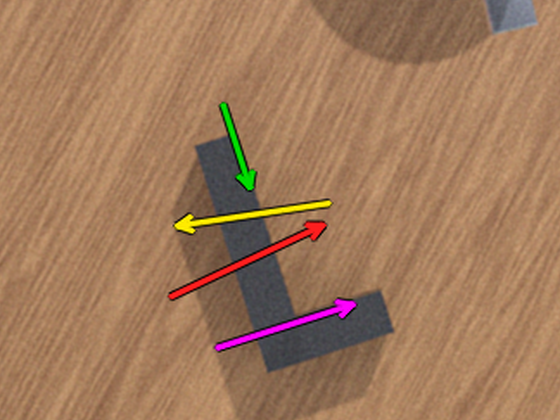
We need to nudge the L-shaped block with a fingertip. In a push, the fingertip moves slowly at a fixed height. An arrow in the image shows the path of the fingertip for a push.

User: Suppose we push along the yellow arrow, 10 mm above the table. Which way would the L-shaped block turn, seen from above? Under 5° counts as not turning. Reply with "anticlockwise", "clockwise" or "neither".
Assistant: anticlockwise
